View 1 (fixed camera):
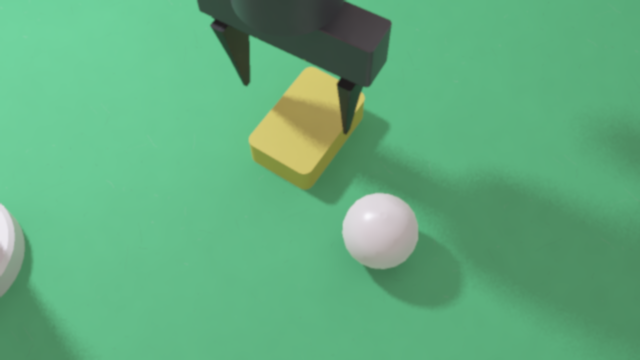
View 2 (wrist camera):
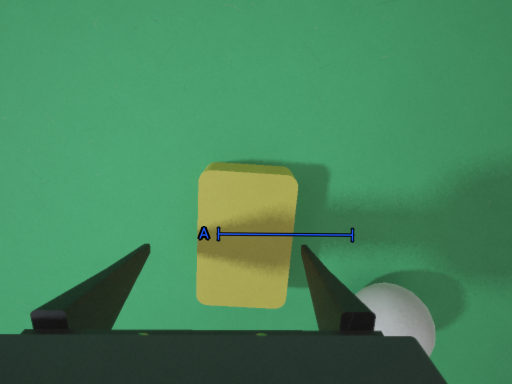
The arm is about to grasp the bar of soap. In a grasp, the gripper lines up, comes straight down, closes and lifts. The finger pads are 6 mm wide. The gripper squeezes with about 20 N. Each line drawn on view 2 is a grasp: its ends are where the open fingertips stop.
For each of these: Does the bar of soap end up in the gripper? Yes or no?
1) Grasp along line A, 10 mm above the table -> No
